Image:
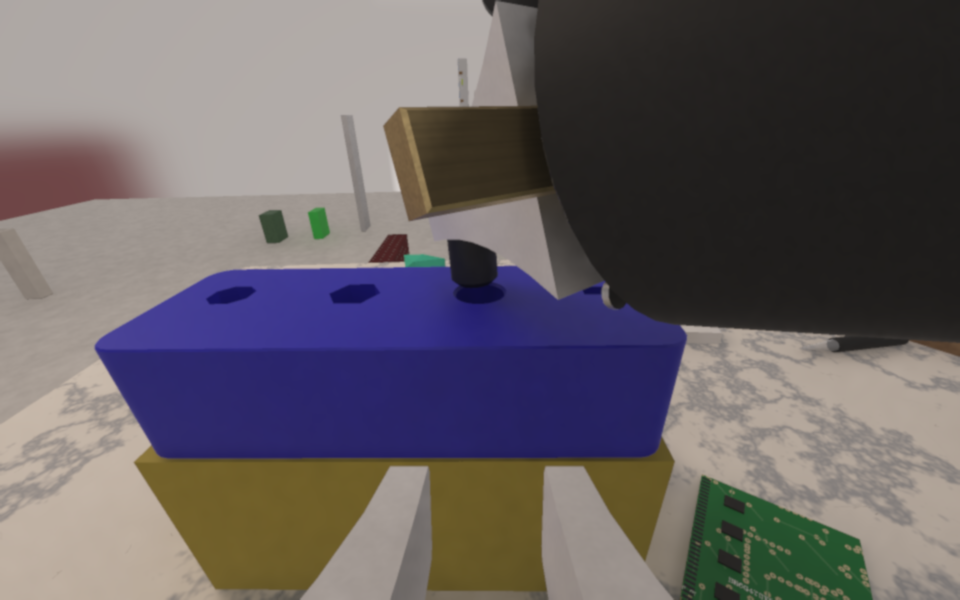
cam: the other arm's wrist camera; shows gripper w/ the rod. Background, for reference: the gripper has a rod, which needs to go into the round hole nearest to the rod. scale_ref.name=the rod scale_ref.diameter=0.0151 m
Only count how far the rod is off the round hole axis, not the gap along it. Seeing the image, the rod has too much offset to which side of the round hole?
The left
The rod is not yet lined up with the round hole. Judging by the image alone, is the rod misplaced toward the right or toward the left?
Toward the left
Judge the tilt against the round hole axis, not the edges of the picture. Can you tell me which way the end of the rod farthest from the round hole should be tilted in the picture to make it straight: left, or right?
Right
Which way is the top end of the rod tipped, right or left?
It's tipped left.
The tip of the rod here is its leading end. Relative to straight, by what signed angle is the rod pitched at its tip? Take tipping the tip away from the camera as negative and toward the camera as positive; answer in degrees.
+4°
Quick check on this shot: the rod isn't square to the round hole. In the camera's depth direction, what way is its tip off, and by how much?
Toward the camera, 4°
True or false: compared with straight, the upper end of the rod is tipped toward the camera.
False
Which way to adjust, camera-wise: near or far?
Near.
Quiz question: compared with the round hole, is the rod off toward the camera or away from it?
Away from it
